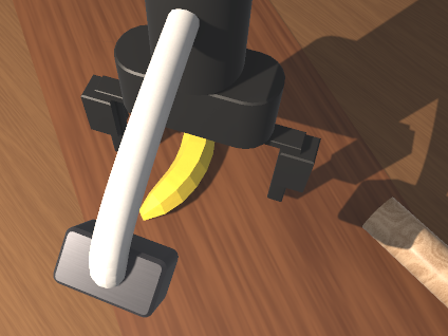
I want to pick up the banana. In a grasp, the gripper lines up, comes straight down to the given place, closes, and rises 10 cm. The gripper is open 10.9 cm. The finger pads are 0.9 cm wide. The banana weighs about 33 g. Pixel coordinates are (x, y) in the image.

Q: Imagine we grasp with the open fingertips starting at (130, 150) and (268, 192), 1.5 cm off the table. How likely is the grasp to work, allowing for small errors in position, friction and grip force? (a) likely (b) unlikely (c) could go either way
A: c
